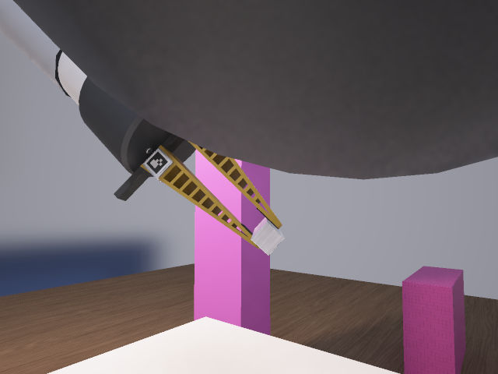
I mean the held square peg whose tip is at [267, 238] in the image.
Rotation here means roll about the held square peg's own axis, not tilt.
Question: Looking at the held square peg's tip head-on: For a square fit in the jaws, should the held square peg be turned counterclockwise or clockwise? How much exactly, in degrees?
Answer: clockwise, 2°
